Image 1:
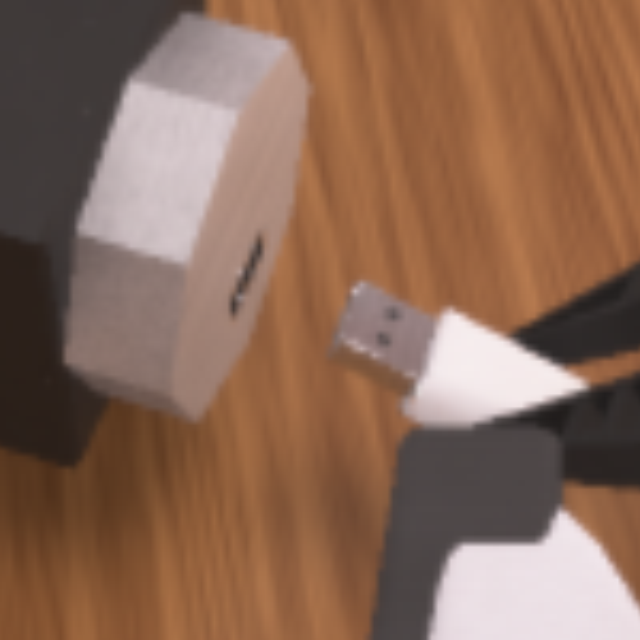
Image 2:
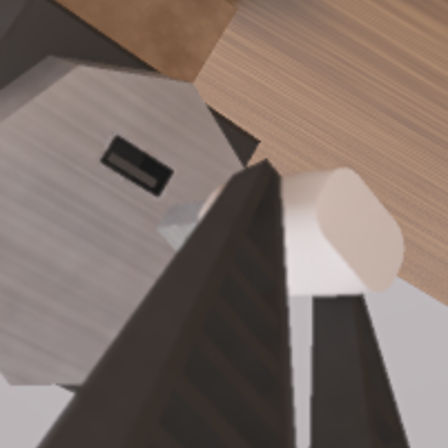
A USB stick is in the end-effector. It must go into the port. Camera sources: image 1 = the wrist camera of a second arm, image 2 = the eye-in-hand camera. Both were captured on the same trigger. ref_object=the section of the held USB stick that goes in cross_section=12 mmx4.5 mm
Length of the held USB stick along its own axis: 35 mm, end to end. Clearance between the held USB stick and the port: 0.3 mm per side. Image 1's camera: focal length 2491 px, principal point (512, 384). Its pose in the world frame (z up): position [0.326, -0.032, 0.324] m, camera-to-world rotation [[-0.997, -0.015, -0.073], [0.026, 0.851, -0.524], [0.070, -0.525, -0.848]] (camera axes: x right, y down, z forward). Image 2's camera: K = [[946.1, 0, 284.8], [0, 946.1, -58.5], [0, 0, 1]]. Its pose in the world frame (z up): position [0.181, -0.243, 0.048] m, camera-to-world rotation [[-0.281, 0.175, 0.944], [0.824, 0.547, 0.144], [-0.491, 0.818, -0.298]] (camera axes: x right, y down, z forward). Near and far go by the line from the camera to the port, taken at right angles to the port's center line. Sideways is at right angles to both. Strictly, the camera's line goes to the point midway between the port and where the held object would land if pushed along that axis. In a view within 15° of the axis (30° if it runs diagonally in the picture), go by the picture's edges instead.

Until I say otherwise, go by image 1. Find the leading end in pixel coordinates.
(342, 317)

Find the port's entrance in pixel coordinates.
(247, 274)

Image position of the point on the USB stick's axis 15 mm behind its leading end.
(442, 370)

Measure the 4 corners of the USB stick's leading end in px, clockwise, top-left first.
(360, 278), (339, 337), (324, 358), (346, 299)

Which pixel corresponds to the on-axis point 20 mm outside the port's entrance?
(387, 316)

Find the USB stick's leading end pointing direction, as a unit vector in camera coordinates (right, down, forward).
[-0.87, -0.46, -0.20]

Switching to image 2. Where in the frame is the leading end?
(188, 244)

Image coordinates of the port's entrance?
(137, 166)

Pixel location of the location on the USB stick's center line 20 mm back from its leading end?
(279, 236)

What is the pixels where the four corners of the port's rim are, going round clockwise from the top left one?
(116, 133), (175, 170), (158, 198), (98, 161)

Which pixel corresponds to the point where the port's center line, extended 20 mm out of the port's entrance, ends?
(193, 195)

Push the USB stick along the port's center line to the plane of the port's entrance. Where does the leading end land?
(145, 217)

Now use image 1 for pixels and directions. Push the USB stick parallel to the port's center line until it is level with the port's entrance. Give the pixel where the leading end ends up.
(230, 284)

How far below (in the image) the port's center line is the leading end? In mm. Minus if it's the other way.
2

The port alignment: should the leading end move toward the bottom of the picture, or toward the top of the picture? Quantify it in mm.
2 mm up

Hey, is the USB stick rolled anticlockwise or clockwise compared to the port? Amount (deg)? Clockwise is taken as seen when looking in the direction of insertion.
16° clockwise

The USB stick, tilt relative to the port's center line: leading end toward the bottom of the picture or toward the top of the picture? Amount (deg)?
11° up

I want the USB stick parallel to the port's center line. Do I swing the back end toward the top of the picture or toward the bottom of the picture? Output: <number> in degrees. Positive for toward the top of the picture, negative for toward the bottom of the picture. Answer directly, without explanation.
11

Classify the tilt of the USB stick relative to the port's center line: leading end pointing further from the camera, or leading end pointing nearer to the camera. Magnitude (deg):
17° nearer

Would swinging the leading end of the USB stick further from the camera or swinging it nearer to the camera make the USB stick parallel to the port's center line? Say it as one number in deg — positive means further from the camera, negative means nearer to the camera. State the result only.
17

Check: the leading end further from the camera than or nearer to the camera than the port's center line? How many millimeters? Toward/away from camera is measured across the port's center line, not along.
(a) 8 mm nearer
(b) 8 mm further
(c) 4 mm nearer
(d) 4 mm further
a
